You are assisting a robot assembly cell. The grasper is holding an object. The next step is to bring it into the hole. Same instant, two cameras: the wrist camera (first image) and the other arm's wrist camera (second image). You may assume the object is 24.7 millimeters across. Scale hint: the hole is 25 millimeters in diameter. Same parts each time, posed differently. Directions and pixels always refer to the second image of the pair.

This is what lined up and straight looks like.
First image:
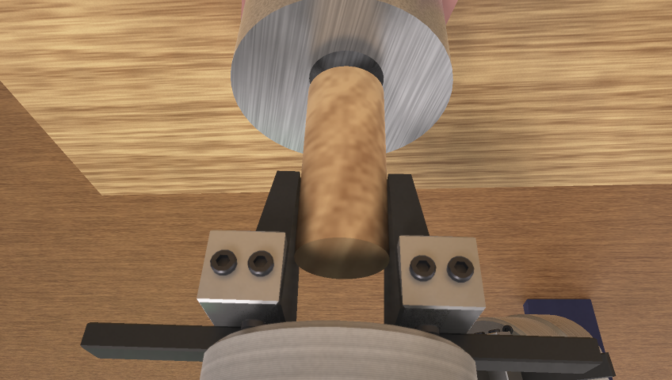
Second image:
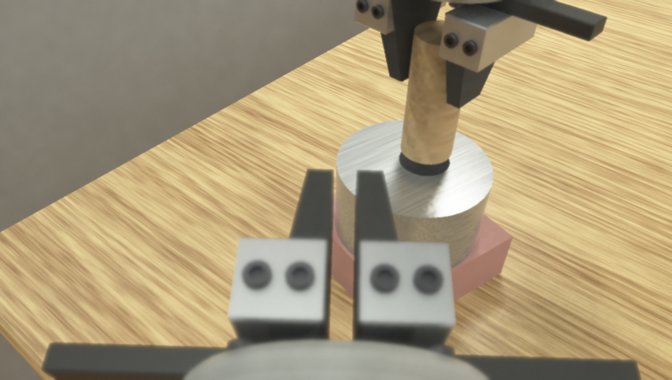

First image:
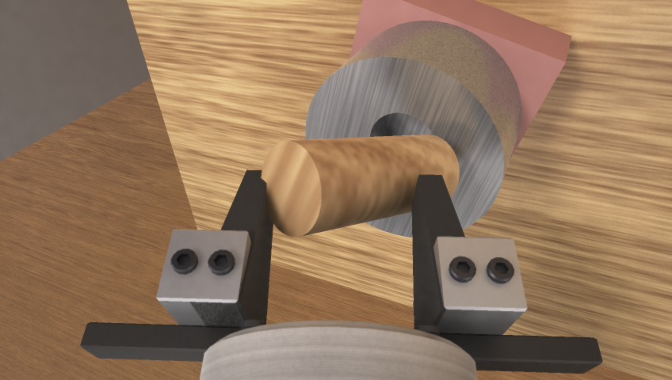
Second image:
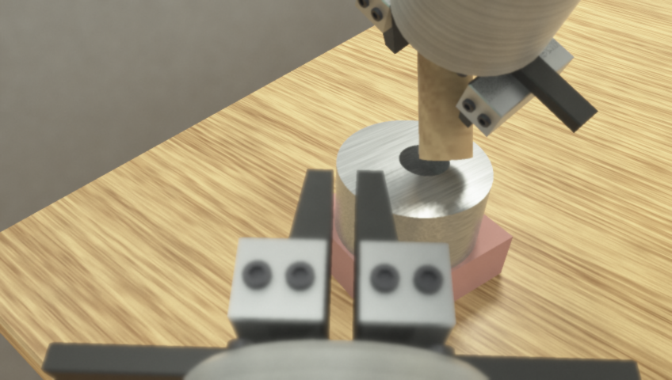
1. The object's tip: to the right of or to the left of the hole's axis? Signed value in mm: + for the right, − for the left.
10

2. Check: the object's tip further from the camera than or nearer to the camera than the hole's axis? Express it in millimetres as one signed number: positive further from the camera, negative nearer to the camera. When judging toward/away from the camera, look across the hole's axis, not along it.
-8

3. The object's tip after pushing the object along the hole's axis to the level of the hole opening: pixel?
(442, 172)

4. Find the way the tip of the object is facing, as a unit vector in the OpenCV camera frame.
[0.04, 0.98, 0.17]

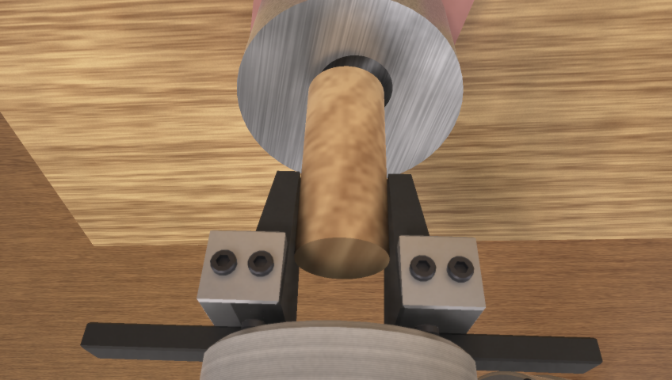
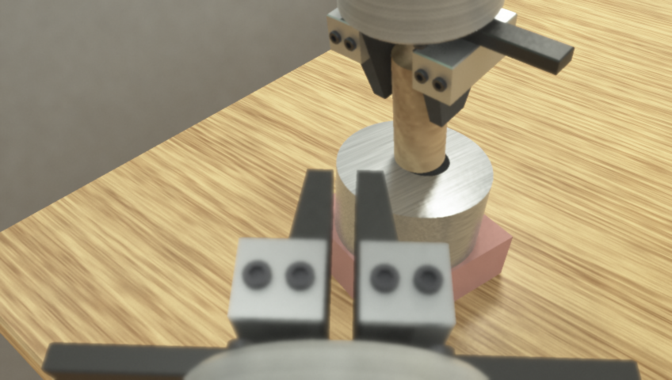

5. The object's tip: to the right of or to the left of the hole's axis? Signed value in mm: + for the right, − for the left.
-3

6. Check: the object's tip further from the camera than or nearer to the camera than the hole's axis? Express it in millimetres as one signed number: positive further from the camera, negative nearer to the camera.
1

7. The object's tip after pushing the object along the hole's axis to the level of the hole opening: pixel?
(418, 158)

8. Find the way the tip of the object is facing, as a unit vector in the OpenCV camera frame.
[0.10, 0.65, 0.75]

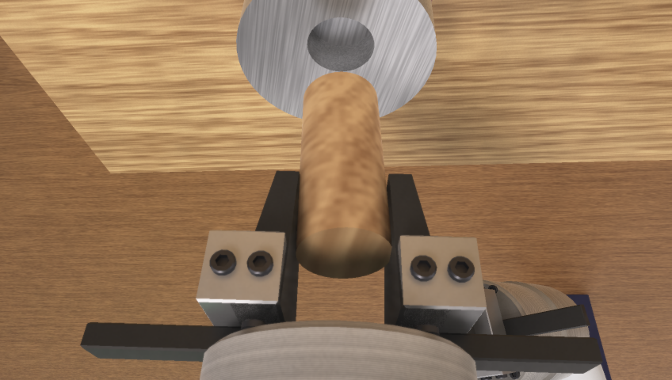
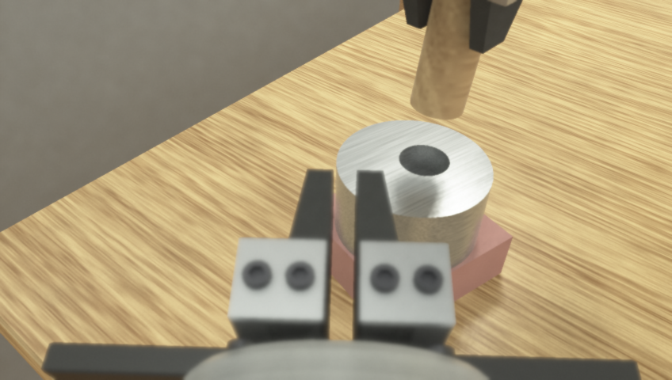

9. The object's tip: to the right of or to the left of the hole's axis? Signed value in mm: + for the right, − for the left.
2

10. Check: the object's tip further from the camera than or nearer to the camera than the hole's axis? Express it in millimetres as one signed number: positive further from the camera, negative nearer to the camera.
1

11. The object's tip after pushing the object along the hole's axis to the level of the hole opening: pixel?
(427, 158)

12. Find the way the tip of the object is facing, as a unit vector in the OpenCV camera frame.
[-0.12, 0.78, 0.62]
